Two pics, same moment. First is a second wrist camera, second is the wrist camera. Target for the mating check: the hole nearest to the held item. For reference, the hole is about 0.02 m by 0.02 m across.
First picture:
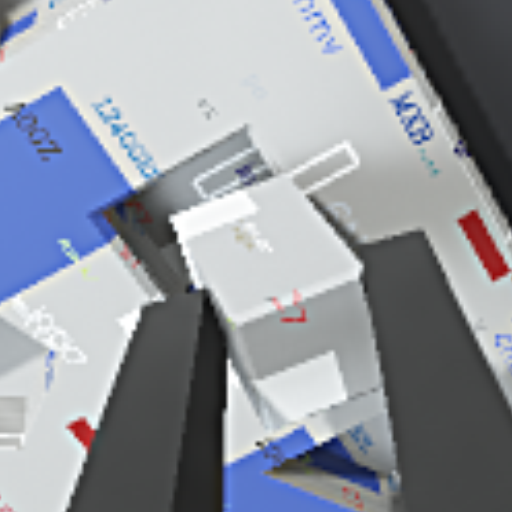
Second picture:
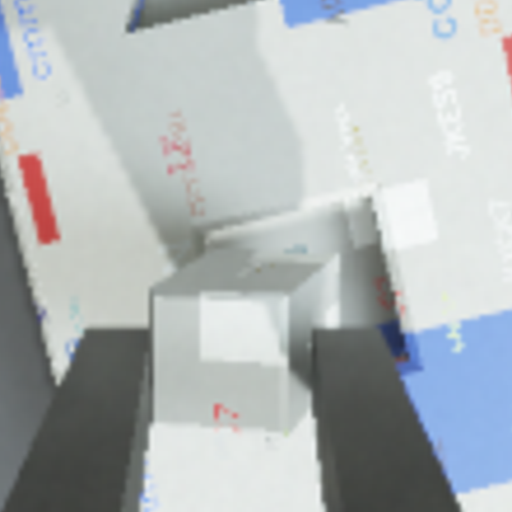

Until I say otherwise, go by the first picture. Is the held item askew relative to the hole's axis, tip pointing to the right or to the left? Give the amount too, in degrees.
left, 11°
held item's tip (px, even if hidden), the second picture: (277, 312)
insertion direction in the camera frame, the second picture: [0.03, -0.16, 0.99]
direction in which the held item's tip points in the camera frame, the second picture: [0.24, -0.20, 0.95]
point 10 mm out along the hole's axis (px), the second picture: (308, 311)
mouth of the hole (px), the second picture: (307, 299)
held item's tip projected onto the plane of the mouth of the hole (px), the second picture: (277, 306)
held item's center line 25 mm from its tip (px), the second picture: (223, 357)
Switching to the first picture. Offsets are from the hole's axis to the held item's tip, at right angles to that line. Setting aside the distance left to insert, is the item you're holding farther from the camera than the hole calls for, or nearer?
Nearer
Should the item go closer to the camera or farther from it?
Farther
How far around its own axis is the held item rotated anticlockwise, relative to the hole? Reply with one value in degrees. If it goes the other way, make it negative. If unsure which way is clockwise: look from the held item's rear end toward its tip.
-15
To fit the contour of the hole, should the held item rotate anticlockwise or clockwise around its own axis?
anticlockwise
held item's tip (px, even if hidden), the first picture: (244, 244)
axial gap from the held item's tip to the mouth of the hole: 5 mm
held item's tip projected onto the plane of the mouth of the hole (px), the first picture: (241, 225)
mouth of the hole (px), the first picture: (216, 240)
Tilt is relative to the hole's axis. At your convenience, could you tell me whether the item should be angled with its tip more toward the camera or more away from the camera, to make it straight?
Toward
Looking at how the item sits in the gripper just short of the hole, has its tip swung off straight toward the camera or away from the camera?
Its tip has swung 5° away from the camera.
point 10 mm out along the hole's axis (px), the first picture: (221, 282)
